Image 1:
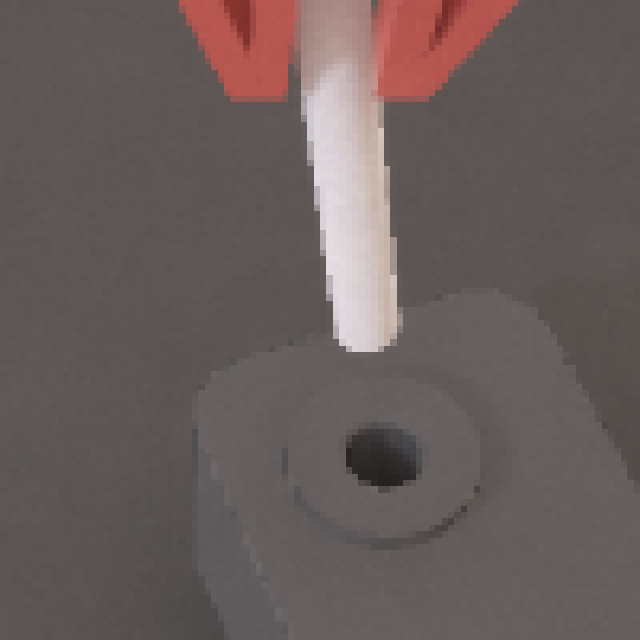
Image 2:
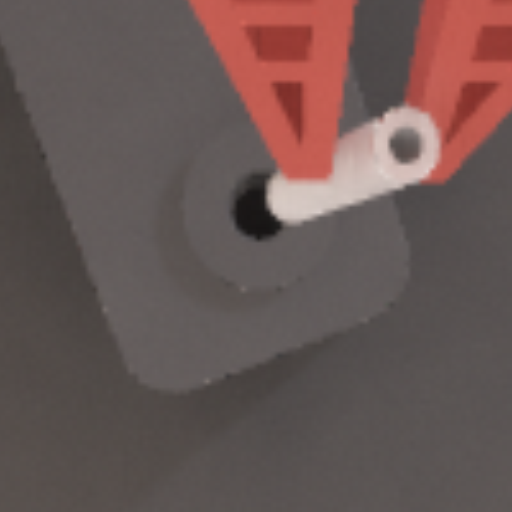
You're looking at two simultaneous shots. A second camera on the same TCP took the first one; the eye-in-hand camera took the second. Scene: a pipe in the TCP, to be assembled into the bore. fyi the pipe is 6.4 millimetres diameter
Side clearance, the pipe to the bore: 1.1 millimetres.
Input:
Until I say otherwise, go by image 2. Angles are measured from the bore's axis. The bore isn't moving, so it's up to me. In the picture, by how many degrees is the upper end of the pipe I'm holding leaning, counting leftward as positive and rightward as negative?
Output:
-10°

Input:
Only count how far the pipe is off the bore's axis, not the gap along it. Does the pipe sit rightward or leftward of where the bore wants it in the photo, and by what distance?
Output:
Rightward, 4.1 mm
